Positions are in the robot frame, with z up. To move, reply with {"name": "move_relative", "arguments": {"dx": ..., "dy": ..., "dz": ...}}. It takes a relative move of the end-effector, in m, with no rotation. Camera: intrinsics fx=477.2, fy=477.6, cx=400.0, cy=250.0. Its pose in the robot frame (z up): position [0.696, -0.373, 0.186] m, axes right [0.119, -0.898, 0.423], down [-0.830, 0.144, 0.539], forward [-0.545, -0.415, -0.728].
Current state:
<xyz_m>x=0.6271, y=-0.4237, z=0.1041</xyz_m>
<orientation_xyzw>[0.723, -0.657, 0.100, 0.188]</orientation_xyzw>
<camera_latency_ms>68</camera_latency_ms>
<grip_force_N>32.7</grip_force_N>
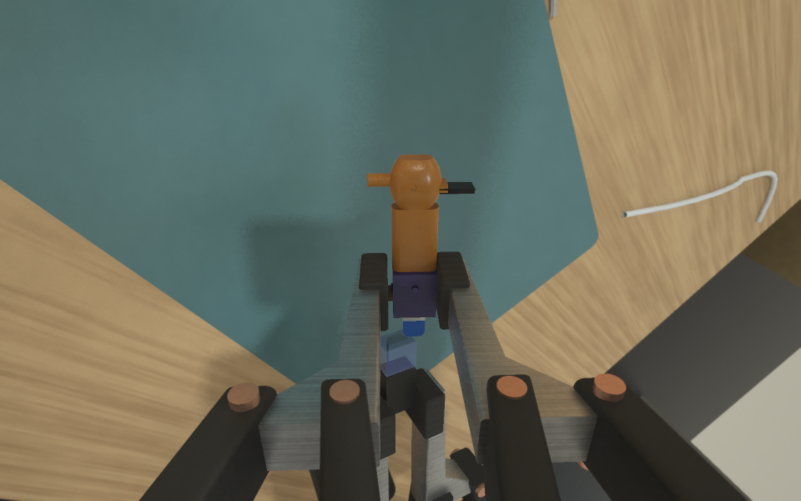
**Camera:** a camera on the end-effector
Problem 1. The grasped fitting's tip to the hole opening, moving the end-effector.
{"name": "move_relative", "arguments": {"dx": -0.0020, "dy": 0.0039, "dz": -0.0018}}
